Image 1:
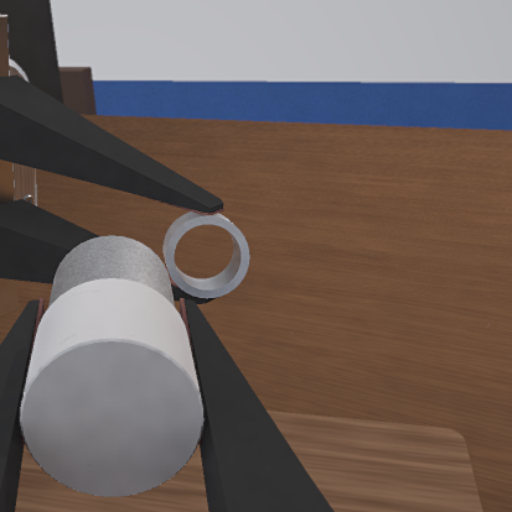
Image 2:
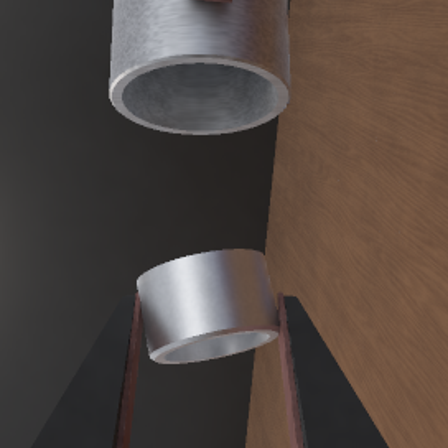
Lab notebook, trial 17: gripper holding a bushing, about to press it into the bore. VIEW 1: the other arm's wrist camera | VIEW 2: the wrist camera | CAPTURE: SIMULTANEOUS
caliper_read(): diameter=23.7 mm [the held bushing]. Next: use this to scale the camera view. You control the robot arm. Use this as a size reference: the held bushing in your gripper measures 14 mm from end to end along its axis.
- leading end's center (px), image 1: (207, 257)
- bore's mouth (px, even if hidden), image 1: (111, 290)
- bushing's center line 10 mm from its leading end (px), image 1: (203, 250)
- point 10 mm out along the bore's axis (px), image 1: (111, 274)
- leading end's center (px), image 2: (201, 270)
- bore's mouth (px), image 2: (200, 99)
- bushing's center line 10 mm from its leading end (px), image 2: (212, 325)
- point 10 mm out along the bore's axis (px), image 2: (200, 156)
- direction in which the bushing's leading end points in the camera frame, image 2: [-0.20, -0.90, 0.39]
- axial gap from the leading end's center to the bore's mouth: 21.4 mm
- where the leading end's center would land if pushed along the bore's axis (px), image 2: (201, 161)
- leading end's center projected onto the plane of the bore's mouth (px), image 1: (218, 290)
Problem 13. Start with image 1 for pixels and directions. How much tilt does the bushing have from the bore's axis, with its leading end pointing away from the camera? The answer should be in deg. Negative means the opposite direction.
-11
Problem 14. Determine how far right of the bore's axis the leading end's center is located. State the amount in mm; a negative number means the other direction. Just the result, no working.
+26.6
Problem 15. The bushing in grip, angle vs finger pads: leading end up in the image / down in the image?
up
